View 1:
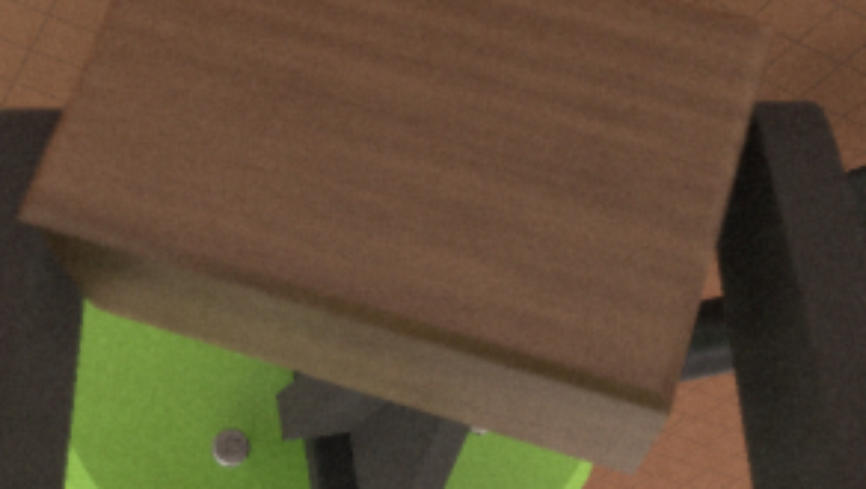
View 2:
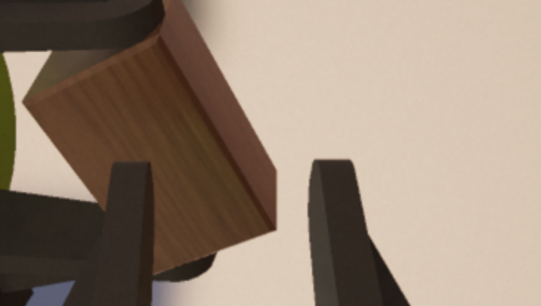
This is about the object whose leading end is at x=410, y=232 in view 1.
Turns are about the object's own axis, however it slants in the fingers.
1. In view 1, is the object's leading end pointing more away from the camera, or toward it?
Away
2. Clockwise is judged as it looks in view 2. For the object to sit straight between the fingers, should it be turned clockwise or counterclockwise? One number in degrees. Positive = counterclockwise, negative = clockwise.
-19
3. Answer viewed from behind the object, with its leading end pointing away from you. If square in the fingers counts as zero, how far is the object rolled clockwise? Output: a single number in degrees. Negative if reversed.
19
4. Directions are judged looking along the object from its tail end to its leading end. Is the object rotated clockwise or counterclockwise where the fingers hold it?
Clockwise
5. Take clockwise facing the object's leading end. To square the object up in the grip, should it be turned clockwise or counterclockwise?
Clockwise
